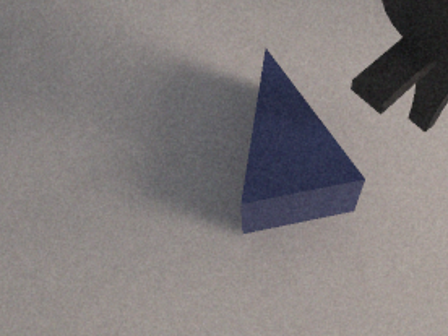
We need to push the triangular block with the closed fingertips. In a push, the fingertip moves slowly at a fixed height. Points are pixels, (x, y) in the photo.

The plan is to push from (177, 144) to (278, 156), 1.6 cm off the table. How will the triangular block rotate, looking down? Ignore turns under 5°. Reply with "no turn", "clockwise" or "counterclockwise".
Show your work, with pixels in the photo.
In the photo, it goes mostly right.
The center of mass is at (288, 156).
The push's line passes through the center of mass.
Pushing right, through the center of mass, slides it with almost no turn.
Answer: no turn
